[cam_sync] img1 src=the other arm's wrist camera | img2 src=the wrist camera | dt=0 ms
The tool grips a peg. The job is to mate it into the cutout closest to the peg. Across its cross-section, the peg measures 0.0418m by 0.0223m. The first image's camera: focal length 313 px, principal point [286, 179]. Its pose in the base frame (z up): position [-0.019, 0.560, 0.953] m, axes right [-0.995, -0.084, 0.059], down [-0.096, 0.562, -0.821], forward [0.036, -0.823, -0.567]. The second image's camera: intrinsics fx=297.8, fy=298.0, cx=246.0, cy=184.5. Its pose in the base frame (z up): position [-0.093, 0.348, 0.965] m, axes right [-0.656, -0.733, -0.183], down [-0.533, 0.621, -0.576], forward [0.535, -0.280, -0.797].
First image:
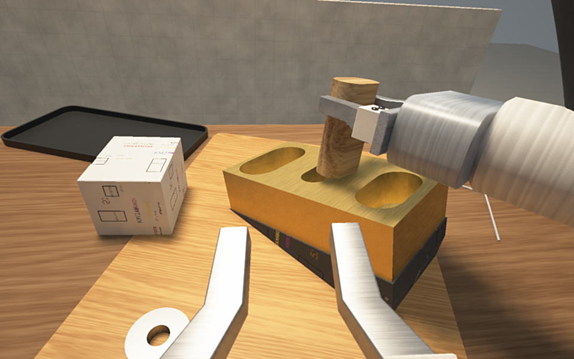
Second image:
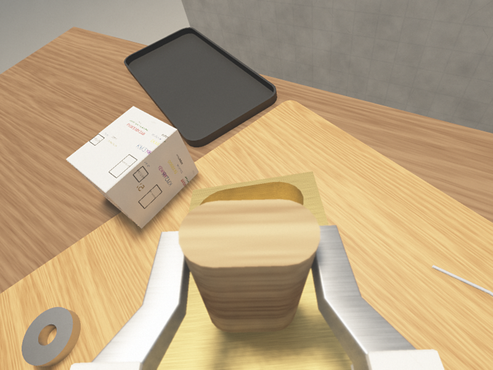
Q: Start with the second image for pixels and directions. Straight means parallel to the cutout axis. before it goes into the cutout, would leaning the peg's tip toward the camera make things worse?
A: no

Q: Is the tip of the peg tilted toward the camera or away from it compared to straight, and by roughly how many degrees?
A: Away from the camera, 13°

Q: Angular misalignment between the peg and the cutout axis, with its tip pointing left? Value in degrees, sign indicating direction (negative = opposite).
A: +6

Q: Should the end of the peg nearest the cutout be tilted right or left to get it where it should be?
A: right

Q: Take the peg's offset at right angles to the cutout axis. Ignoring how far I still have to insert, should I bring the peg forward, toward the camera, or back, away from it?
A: I should bring it back.

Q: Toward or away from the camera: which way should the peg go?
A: Away from the camera

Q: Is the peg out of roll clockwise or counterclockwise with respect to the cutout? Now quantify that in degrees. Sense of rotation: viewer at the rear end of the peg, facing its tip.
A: 1° clockwise
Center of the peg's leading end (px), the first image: [337, 169]
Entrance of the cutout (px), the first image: [322, 171]
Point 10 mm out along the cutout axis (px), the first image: [321, 160]
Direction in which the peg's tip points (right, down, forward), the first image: [-0.13, 0.89, 0.43]
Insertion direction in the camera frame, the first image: [0.12, 0.90, 0.42]
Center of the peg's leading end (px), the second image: [251, 306]
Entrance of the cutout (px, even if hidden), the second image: [250, 284]
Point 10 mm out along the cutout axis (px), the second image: [246, 274]
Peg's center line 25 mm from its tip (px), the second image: [251, 287]
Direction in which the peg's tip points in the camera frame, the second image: [0.03, 0.63, 0.77]
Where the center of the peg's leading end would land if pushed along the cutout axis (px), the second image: [253, 311]
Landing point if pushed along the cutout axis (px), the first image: [337, 174]

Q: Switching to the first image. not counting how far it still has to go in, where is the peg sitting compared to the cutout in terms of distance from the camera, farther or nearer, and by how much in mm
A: nearer, 8.1 mm

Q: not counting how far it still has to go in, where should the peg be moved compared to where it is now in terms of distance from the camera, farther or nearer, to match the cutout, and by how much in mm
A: farther, 8.1 mm
